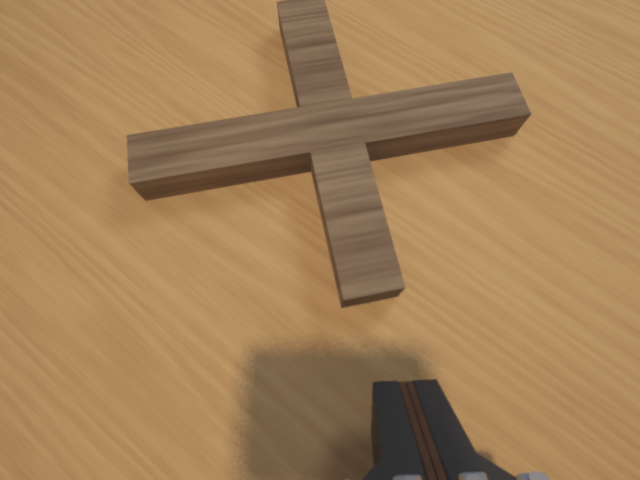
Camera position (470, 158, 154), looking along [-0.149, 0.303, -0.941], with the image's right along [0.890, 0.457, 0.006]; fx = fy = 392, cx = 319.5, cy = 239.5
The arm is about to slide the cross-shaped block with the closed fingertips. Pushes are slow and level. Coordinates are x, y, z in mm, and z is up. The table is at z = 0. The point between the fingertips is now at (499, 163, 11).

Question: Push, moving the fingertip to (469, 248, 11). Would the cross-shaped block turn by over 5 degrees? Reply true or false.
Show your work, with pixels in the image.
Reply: The push goes from (403, 407) to (416, 173).
In the image, it goes mostly up.
The center of mass is at (331, 135).
The push's line passes right of the center of mass.
Pushing up, right of the center of mass, turns it counterclockwise.
Answer: true
